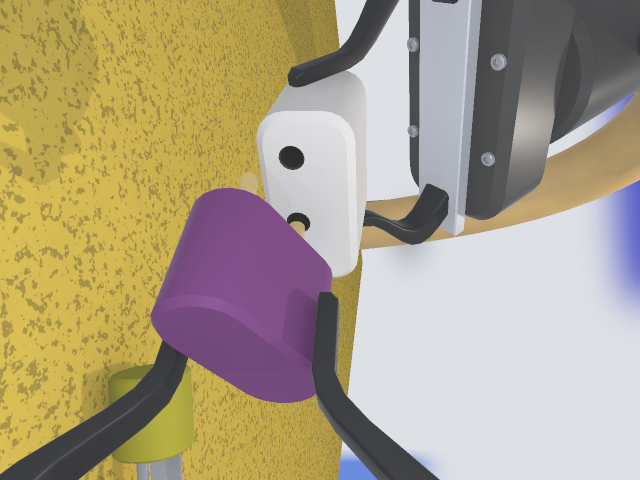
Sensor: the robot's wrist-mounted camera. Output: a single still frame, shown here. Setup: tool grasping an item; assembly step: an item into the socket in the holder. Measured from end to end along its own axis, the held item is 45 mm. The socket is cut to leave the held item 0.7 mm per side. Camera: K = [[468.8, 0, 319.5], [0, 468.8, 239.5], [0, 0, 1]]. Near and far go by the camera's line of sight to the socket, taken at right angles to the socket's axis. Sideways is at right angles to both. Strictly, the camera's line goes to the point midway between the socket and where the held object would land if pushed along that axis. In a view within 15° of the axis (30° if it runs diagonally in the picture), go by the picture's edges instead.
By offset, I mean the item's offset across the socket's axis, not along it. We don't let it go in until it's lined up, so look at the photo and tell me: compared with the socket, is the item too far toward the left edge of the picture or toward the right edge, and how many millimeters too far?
Toward the left edge, 3.6 mm
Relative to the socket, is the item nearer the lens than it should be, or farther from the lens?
Farther
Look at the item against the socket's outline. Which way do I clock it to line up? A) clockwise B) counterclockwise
A
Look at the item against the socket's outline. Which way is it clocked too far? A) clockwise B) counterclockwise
B
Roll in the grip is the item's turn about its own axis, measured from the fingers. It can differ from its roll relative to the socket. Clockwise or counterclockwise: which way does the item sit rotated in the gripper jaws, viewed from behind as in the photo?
Counterclockwise
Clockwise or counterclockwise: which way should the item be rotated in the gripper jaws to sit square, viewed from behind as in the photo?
Clockwise
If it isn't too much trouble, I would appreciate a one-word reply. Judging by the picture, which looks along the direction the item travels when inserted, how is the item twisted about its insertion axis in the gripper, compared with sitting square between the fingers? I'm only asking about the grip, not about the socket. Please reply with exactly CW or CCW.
CCW
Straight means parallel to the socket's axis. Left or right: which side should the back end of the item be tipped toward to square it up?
Left
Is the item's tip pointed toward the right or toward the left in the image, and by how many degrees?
Toward the left, 8°
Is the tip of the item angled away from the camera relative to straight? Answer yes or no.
no
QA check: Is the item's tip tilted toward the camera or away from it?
The tip is tilted 8° toward the camera.
